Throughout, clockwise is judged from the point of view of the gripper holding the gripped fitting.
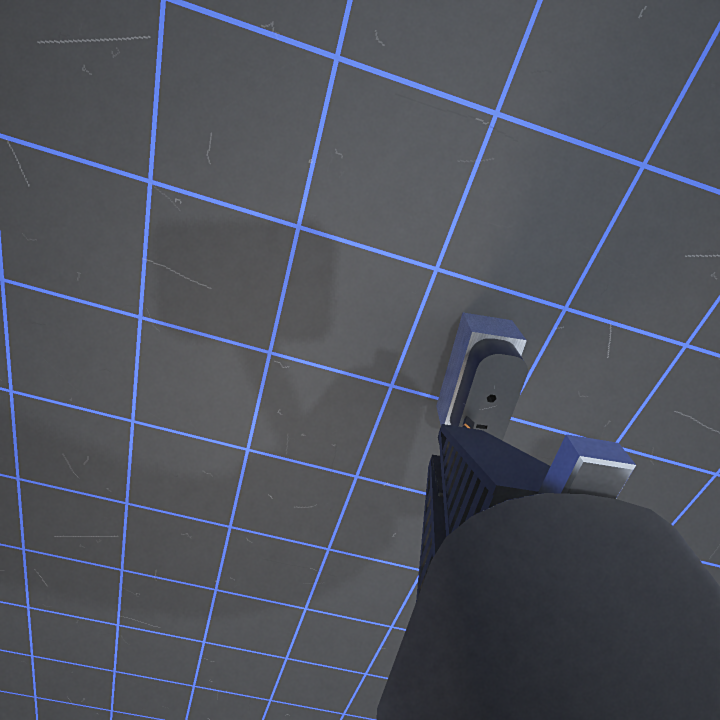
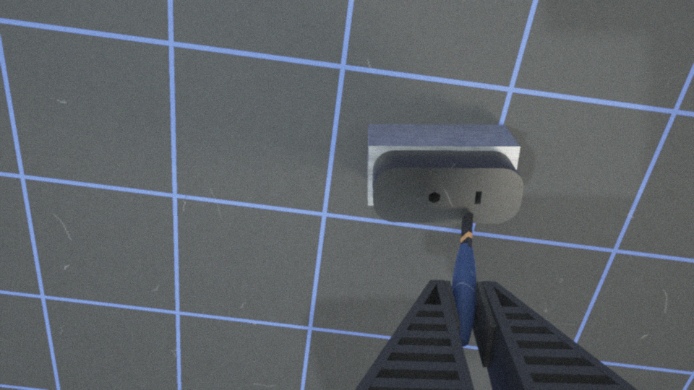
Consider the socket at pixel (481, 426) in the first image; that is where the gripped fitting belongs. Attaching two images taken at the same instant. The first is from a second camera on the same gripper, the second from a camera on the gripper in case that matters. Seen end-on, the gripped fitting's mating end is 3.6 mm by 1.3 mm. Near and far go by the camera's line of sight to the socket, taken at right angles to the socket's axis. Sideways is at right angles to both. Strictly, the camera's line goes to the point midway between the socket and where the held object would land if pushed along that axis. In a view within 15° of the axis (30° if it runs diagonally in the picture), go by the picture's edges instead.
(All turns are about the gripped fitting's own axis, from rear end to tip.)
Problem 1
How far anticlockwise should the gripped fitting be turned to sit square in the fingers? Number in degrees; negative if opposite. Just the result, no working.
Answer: 25
